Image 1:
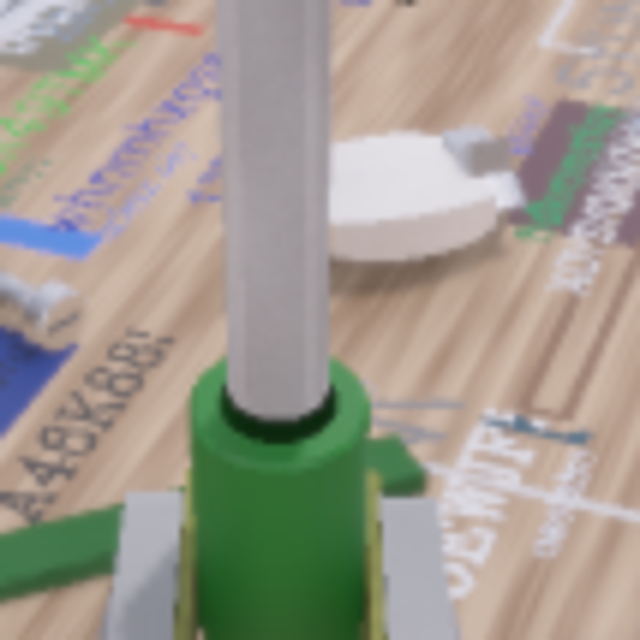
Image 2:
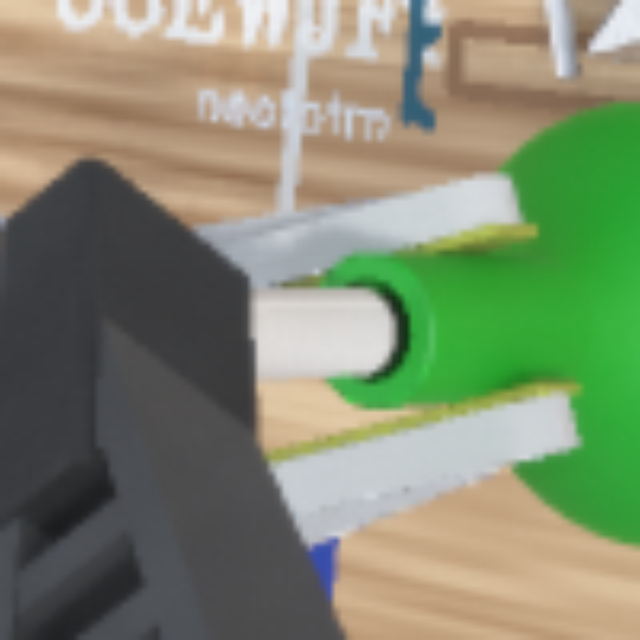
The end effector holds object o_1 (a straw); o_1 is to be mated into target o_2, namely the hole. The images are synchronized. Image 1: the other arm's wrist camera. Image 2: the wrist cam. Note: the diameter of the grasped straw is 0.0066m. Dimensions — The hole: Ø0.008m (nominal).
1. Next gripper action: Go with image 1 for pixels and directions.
It's lined up and straight, so push it straight in.
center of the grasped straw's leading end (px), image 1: (278, 383)
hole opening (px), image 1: (278, 401)
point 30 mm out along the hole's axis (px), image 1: (273, 24)
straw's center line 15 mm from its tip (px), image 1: (276, 206)
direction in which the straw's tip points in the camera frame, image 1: [0.05, 0.80, 0.60]
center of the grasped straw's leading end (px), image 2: (359, 330)
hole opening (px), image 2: (368, 329)
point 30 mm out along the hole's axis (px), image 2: (168, 337)
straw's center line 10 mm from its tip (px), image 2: (296, 332)
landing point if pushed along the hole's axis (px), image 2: (368, 329)
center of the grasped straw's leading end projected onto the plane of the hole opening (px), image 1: (278, 401)
